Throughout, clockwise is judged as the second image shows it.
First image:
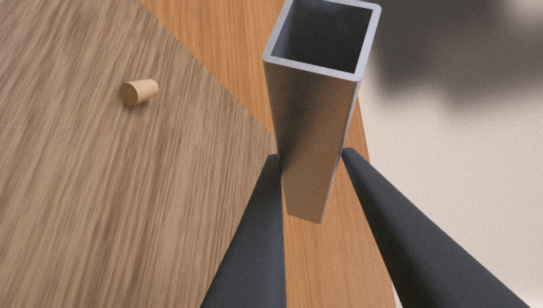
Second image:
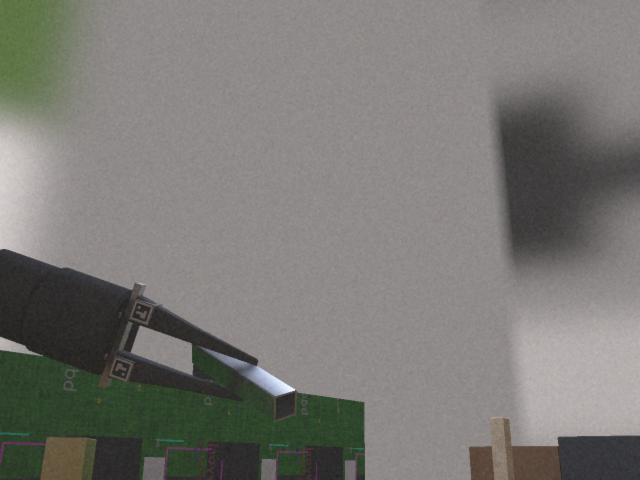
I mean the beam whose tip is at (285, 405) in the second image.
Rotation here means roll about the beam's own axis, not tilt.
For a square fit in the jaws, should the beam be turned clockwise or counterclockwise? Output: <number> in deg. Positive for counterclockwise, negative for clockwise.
-22
